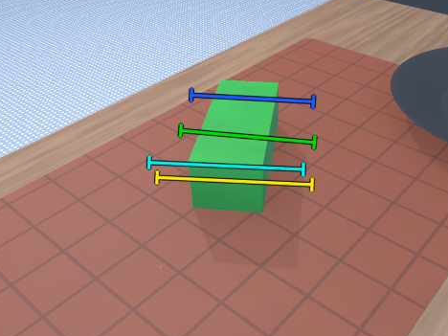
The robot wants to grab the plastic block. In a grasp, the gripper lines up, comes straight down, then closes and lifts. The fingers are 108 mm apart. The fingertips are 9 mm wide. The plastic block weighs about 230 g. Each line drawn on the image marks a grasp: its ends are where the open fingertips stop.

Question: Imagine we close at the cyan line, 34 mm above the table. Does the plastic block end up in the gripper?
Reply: Yes.
